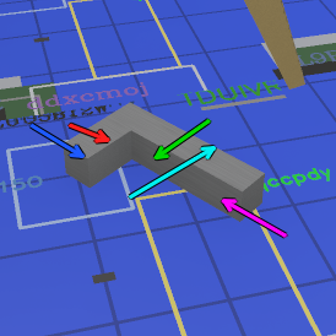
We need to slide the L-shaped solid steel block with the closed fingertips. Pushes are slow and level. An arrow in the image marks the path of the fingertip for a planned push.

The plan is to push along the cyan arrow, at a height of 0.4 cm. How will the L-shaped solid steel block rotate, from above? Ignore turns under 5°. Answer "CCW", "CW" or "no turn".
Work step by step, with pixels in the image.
The push goes from (130, 196) to (213, 148).
In the image, it goes mostly right.
The center of mass is at (160, 156). Projected to the push's height, it's at (160, 165).
The push's line passes below the center of mass.
Pushing right, below the center of mass, turns it counterclockwise.
Answer: CCW
